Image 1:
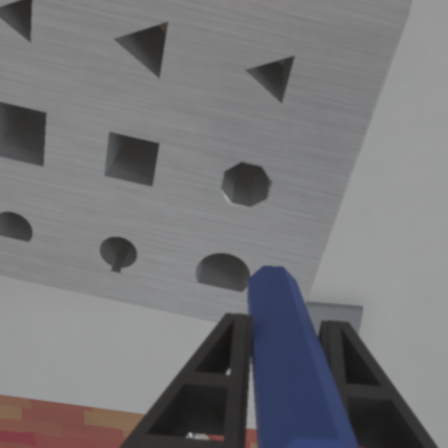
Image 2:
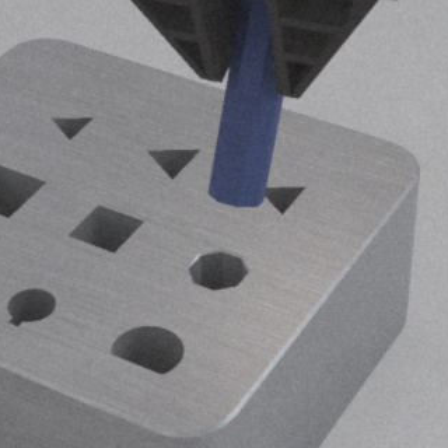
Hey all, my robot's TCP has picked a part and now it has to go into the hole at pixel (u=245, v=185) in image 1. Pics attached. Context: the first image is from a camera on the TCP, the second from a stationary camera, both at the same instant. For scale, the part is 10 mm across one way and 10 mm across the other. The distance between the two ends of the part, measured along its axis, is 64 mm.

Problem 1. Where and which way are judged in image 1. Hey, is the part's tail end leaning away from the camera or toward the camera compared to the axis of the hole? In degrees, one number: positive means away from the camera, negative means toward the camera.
-21
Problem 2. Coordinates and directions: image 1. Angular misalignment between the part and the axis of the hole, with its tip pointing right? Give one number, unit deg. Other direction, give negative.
-3
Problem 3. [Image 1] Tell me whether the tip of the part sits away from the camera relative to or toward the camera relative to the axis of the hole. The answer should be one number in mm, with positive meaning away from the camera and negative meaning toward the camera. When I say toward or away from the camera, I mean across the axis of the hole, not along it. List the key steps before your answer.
Image 1: tip at (271, 289), hole at (245, 185)
Image 2: tip at (235, 197), hole at (218, 269)
Let g be the gap along the axis, d the offset away from image 1's camera, and s the offset to the right in image 1
s ≈ 7.7 mm
In image 1 it looks 20.5 mm out along the axis: 0.48 g + 0.88 d - 0.05 s = 20.5
In image 2 it looks 13.6 mm out along the axis: 0.75 g - 0.61 d - 0.25 s = 13.6
Solving: g = 27.7 mm, d = 8.6 mm
Answer: 8.6
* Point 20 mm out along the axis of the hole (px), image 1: (239, 230)
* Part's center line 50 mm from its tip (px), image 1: (298, 412)
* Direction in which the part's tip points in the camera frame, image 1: [-0.01, -0.14, 0.99]
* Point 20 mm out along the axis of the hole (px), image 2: (215, 194)
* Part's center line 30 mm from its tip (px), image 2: (263, 42)
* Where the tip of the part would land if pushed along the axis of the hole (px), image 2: (237, 304)
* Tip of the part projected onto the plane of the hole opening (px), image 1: (274, 219)
